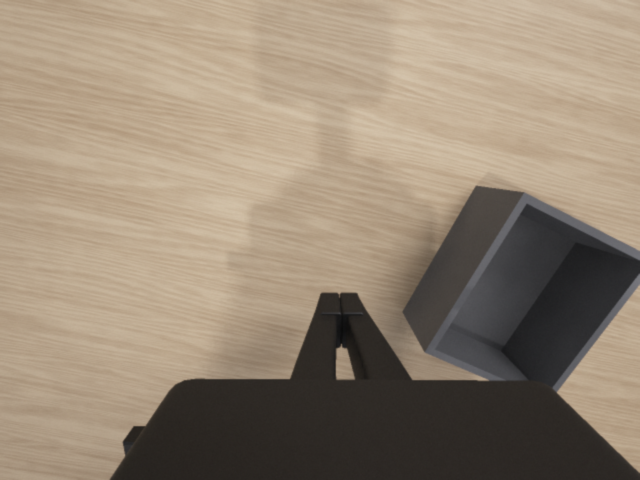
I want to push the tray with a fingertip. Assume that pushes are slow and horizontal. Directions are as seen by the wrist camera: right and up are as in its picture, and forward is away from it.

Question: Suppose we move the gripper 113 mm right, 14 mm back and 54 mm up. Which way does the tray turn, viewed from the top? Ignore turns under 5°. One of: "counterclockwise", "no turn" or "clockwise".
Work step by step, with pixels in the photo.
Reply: The push goes from (338, 308) to (568, 205).
In the photo, it goes mostly right.
The center of mass is at (504, 286). Projected to the push's height, it's at (529, 303).
The push's line passes above the center of mass.
Pushing right, above the center of mass, turns it clockwise.
Answer: clockwise

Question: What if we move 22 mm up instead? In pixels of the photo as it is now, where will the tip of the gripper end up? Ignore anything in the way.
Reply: (338, 267)

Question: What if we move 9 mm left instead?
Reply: (322, 308)

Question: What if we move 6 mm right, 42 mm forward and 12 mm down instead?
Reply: (343, 312)

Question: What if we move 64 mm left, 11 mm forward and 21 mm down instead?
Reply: (226, 340)

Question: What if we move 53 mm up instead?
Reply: (338, 210)

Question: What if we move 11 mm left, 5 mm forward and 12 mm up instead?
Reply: (319, 284)
